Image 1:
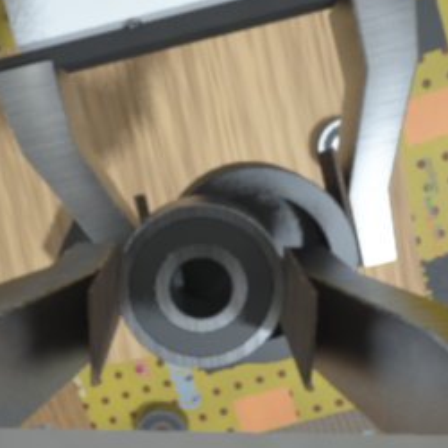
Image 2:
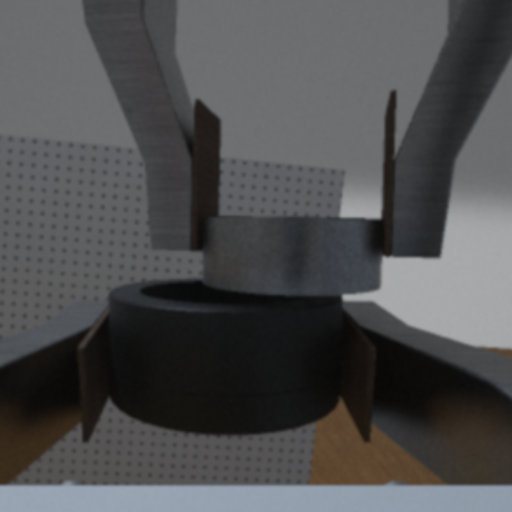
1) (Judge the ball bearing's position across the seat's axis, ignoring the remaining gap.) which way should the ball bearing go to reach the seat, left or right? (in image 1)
right
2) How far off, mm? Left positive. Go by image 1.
14.6 mm
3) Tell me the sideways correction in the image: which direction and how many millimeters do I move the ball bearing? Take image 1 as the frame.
Right, 14.6 mm
